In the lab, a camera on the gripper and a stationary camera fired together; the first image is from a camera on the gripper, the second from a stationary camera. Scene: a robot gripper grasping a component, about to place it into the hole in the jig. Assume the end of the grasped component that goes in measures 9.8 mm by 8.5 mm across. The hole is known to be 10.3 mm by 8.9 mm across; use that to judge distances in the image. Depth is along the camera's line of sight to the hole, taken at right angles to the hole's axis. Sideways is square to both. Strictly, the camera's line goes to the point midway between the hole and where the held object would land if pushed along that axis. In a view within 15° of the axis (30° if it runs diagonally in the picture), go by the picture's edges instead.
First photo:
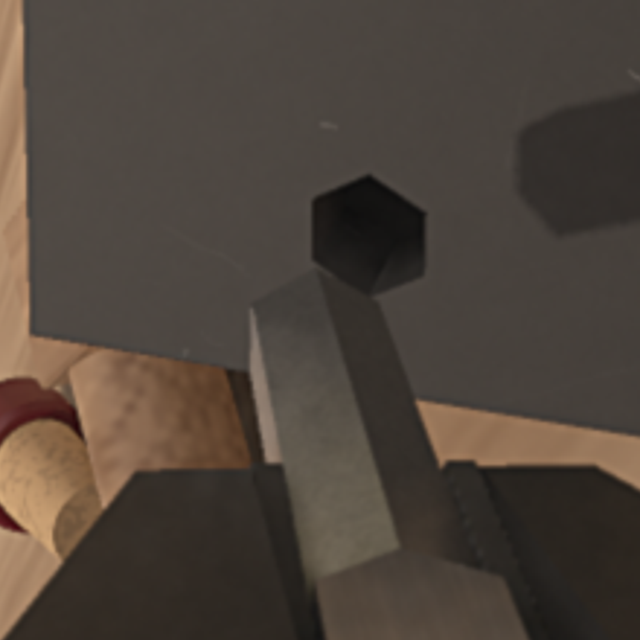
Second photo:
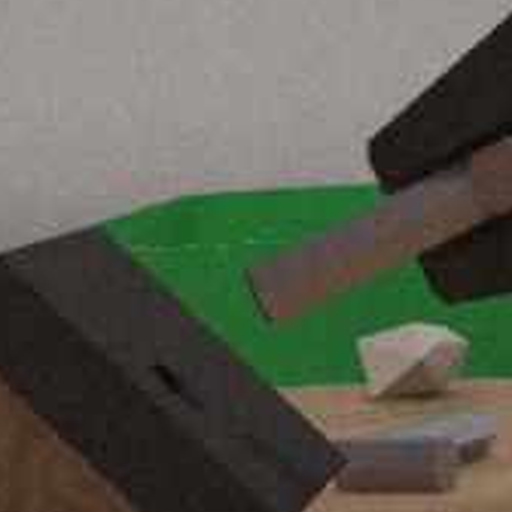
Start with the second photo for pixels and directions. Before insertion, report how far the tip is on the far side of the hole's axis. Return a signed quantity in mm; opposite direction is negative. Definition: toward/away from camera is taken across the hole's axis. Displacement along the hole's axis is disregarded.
0.0

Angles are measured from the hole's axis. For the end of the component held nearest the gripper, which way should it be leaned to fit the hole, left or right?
left

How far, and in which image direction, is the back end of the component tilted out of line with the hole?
21.2° to the right

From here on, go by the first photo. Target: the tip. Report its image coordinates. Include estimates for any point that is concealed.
(313, 333)

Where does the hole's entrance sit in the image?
(368, 236)

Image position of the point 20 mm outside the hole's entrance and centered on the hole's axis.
(301, 352)

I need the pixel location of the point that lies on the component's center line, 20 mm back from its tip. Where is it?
(356, 492)

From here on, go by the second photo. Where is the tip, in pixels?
(259, 296)

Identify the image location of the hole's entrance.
(177, 386)

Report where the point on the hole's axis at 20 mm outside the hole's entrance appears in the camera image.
(273, 280)

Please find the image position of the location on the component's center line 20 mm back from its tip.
(390, 232)

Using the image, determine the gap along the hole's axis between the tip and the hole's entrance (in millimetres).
17.0

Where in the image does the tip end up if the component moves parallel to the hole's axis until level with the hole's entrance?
(177, 386)

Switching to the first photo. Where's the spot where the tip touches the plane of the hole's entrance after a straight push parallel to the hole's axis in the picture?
(368, 236)
